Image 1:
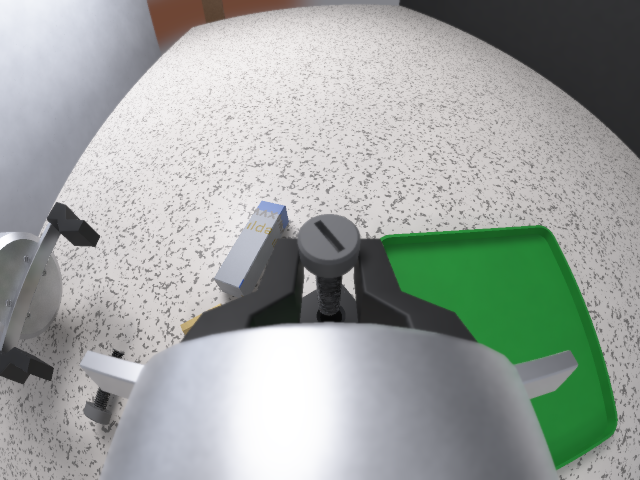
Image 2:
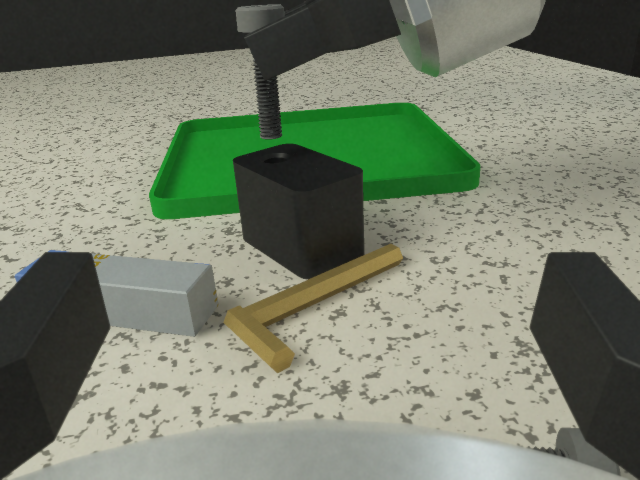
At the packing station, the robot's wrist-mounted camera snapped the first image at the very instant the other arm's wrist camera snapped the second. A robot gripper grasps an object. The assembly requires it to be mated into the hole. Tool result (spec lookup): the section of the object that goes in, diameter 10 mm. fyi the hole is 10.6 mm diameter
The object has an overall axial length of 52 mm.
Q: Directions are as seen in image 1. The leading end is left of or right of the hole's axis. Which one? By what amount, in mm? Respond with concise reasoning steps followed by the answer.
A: Leading end at (328, 305), hole at (331, 315)
Gap along the axis ≈ 10.0 mm
Pushed straight in, it lands at (329, 314)
Its miss has a component of 1.4 px left
Scale that way ≈ 2.09 px/mm
Offset = 1.4 / 2.09 = 0.7 mm
Final answer: 0.7 mm left

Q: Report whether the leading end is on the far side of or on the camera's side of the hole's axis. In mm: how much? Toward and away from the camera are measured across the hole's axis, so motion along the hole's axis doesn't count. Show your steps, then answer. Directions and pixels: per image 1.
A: Image 1: leading end at (328, 305), hole at (331, 315)
Image 2: leading end at (271, 136), hole at (275, 157)
Let g be the gap along the axis, d the offset away from image 1's camera, and s the offset to the right in image 1
s ≈ -0.7 mm
In image 1 it looks 4.5 mm out along the axis: 0.37 g + 0.93 d + 0.01 s = 4.5
In image 2 it looks 9.2 mm out along the axis: 0.95 g - 0.01 d + 0.32 s = 9.2
Solving: g = 9.9 mm, d = 0.9 mm
Final answer: 0.9 mm to the far side

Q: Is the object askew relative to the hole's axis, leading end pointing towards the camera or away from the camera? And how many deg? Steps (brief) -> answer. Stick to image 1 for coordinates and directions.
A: Leading end at (328, 305)
50 mm back along its center line: (328, 240)
If it were straight, that would be at (323, 239)
The difference has a component of 1.4 px towards the camera
At about 2.65 px/mm, that's 1.4 / 2.65 = 0.5 mm
Its back end leans asin(0.5 / 50) = 1° that way, so its leading end points away from the camera
Final answer: 1° away
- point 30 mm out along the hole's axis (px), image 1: (329, 287)
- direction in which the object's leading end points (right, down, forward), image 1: [0.00, 0.61, 0.79]
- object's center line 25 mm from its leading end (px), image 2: (265, 77)
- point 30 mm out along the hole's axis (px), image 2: (268, 89)
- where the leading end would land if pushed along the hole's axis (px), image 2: (273, 158)

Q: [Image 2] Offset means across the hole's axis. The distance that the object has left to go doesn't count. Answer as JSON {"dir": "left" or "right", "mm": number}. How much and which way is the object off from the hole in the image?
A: {"dir": "left", "mm": 0.8}

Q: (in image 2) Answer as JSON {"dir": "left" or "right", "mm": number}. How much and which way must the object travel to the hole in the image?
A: {"dir": "right", "mm": 0.8}
